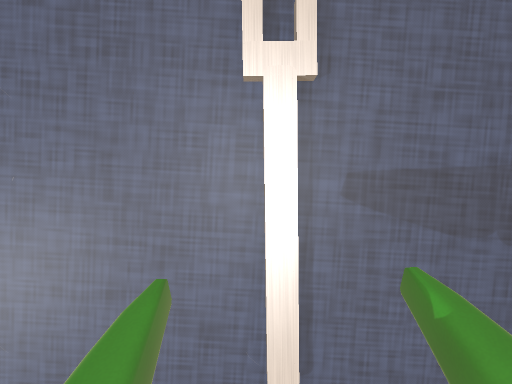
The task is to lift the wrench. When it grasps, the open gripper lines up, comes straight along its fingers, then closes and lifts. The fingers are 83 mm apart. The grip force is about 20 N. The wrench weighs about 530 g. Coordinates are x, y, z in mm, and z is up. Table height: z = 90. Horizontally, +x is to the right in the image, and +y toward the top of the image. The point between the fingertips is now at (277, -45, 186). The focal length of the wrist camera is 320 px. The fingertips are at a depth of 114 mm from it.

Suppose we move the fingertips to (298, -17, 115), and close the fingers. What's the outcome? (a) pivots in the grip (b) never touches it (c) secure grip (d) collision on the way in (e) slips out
b
